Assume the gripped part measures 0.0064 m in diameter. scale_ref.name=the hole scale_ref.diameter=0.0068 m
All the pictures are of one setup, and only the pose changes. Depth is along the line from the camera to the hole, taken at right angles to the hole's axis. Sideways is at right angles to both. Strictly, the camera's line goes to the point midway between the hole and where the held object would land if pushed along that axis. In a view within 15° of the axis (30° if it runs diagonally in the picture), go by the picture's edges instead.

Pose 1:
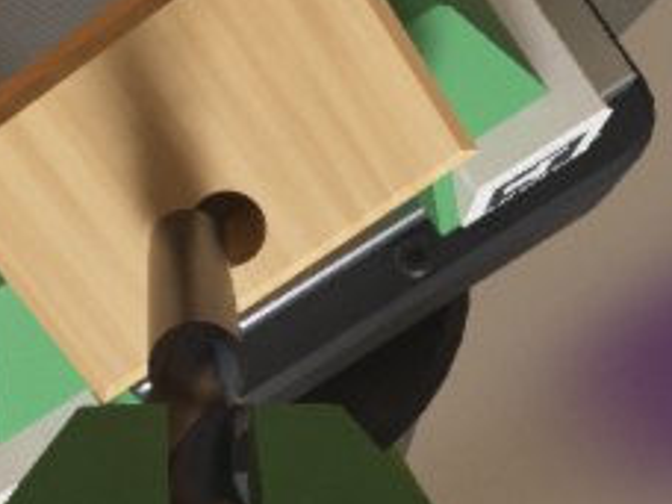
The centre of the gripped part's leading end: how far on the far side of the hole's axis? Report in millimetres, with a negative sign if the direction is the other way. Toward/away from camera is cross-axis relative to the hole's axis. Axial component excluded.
0.2

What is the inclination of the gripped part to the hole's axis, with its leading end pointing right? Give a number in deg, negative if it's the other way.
0
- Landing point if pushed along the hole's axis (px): (186, 238)
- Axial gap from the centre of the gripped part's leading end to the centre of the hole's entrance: 2.1 mm

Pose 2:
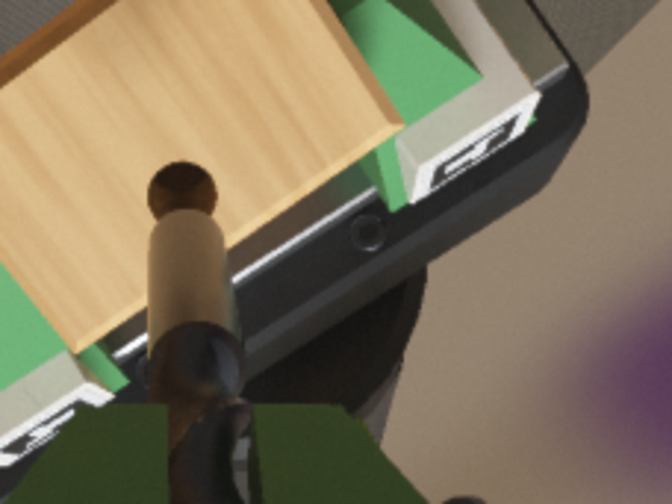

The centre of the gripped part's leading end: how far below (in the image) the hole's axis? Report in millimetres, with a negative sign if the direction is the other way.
0.0

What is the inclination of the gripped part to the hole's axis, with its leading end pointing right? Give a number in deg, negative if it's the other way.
0
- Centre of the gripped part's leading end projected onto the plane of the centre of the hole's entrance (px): (182, 196)

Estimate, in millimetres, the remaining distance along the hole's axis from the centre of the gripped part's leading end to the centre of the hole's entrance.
Hard to tell from nearly end-on: about 12 to 26 mm. A look from the side would help.

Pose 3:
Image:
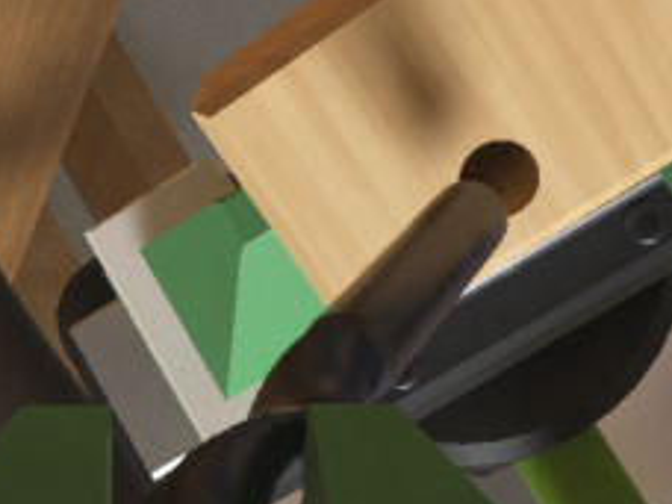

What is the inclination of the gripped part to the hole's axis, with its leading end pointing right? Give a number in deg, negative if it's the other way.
20
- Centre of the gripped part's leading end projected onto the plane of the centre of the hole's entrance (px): (461, 198)
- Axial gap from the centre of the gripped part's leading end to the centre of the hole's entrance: 6.3 mm

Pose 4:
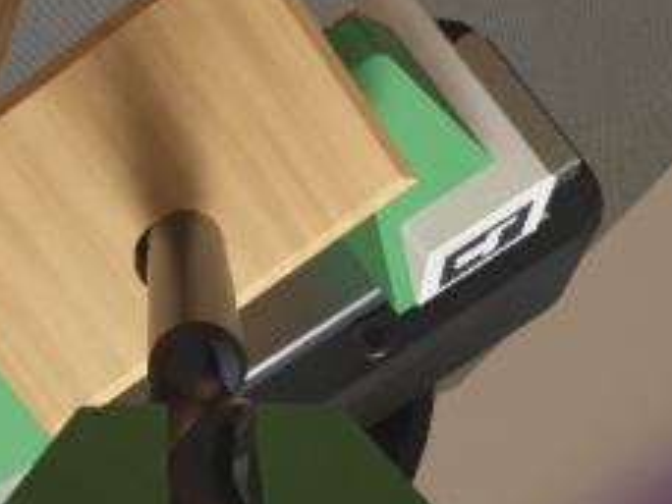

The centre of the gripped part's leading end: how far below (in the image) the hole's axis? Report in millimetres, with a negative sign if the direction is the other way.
-1.5

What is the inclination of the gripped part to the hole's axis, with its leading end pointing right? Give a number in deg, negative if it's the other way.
1
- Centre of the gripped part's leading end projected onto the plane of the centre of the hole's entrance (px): (185, 240)

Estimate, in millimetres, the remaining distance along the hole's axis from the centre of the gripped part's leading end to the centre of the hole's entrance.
Hard to tell from nearly end-on: about 0 to 11 mm. A look from the side would help.

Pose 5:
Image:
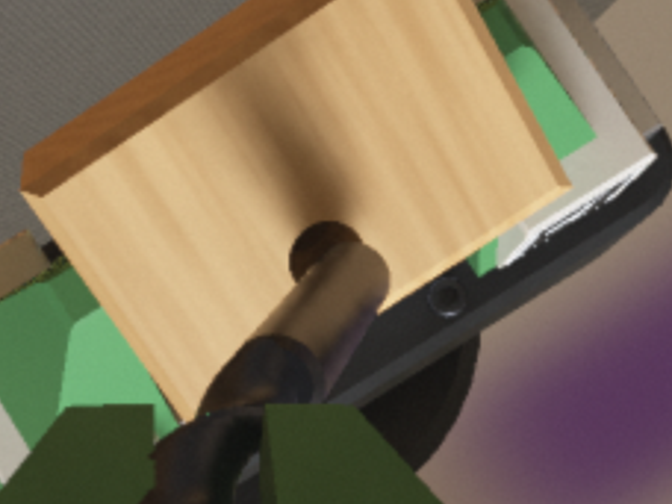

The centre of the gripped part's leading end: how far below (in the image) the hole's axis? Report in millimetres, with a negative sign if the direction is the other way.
0.7

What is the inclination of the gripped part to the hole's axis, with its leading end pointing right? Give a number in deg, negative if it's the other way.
21
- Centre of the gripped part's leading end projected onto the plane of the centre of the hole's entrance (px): (344, 267)
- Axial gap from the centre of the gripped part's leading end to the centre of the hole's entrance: 3.6 mm

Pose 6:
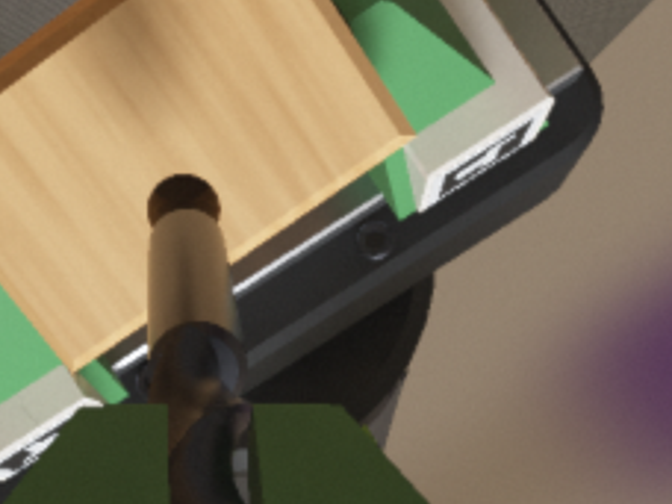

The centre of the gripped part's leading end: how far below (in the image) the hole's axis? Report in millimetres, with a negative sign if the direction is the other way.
0.0

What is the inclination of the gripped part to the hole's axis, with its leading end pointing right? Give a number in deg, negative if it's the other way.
0
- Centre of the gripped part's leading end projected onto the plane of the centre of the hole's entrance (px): (183, 210)

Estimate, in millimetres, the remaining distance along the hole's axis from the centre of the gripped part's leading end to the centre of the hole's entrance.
Hard to tell from nearly end-on: about 6 to 20 mm. A look from the side would help.

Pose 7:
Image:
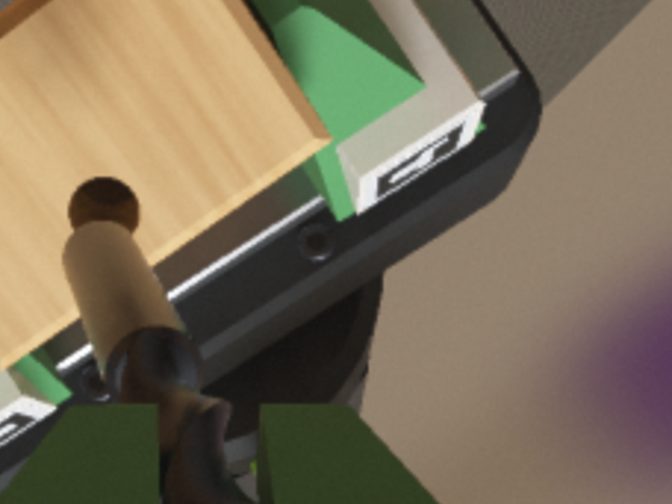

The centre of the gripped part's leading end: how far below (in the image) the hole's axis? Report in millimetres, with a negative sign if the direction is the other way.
0.0

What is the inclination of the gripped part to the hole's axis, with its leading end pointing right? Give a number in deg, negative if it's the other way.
-9
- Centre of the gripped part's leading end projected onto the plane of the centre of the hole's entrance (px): (105, 212)

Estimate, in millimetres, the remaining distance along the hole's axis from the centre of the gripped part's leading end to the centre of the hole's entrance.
Hard to tell from nearly end-on: about 9 to 23 mm. A look from the side would help.

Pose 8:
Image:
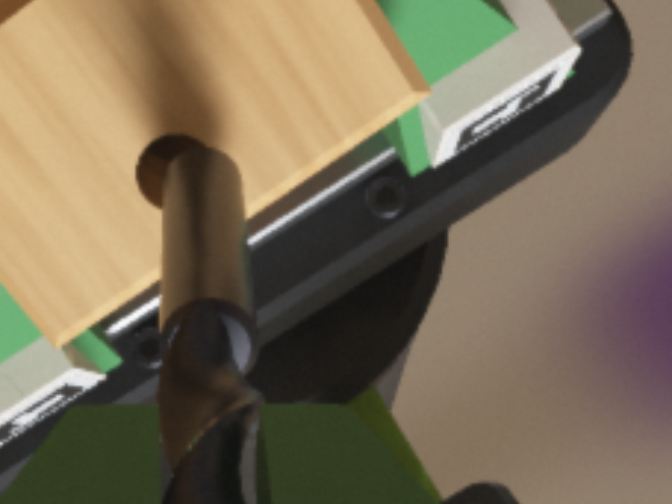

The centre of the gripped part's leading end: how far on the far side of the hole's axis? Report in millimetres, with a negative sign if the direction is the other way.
0.1

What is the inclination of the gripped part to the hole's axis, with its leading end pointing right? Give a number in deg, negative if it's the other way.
1
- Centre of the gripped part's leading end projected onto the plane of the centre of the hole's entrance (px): (202, 173)
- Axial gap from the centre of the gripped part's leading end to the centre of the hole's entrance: 2.6 mm
